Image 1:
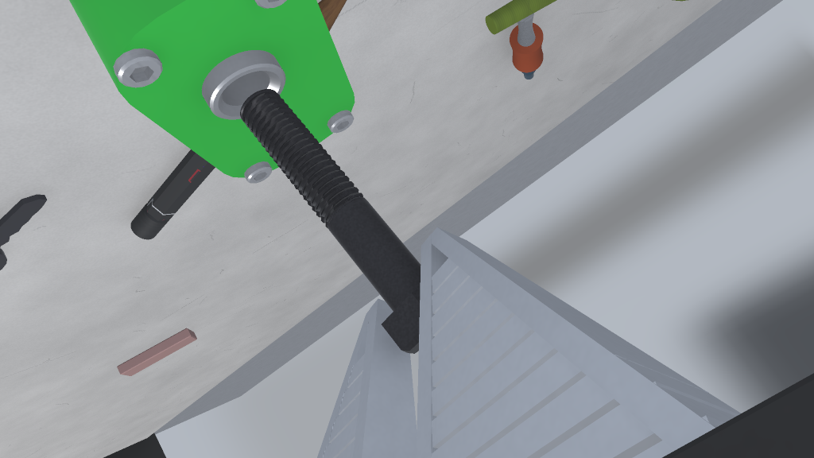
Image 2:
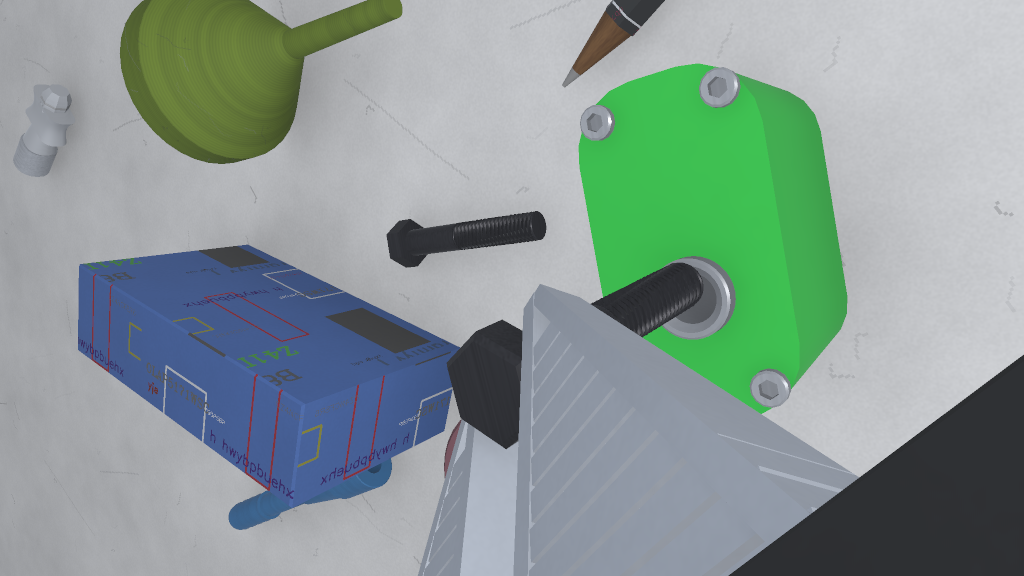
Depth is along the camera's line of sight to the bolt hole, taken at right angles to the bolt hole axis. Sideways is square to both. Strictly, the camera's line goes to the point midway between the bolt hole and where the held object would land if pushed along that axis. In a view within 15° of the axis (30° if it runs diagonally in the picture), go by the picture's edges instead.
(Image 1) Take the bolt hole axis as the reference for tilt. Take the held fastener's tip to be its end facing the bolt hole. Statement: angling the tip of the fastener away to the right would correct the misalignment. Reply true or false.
true
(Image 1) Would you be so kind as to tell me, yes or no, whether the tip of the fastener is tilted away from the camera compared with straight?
Yes
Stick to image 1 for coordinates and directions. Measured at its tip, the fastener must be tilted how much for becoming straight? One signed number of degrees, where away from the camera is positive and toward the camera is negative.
-5.8°
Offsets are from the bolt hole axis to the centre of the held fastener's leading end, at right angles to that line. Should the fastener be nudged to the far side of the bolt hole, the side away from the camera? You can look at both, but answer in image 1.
No
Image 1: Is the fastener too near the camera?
No
